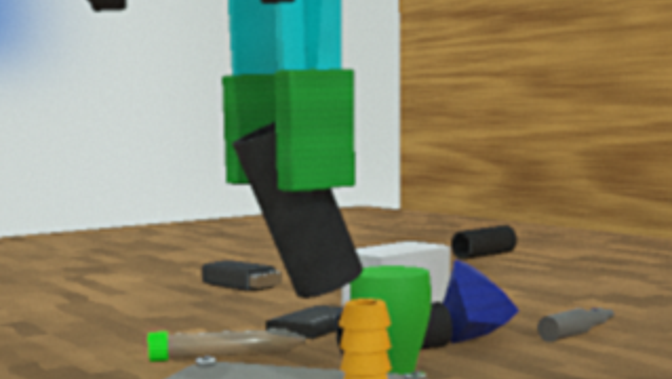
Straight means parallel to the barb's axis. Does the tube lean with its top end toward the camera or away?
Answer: toward
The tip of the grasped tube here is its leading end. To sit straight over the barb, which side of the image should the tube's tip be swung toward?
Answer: Left
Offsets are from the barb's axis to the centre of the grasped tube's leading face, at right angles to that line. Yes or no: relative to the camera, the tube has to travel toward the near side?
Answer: No
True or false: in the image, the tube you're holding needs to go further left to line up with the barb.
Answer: False
